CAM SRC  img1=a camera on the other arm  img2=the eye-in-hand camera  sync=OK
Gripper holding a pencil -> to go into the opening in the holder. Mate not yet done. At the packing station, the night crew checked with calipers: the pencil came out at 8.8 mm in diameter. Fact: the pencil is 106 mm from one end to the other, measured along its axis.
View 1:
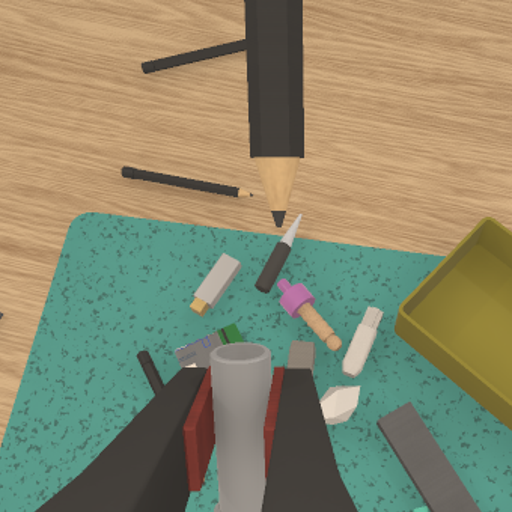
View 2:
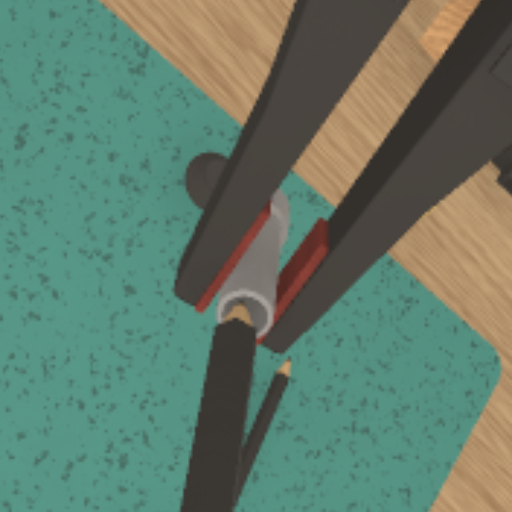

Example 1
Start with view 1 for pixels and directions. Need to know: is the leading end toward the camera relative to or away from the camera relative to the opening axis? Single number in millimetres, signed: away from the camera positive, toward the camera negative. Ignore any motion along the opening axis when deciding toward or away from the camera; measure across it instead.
-20.5
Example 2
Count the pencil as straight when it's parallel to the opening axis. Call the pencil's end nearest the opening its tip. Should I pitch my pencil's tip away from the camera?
Yes.
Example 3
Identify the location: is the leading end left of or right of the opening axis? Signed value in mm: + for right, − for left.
8.0
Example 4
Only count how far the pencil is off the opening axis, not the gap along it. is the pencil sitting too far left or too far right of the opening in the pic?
too far right
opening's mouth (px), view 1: (240, 351)
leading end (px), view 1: (279, 227)
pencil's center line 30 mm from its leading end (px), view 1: (274, 27)
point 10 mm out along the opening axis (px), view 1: (238, 306)
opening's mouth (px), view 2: (244, 316)
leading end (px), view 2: (241, 302)
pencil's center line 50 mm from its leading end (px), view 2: (211, 487)
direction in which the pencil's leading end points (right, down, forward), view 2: [0.03, -0.69, 0.72]
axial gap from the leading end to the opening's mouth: 29.1 mm
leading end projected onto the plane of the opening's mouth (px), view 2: (252, 226)
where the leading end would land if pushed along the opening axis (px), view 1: (282, 387)
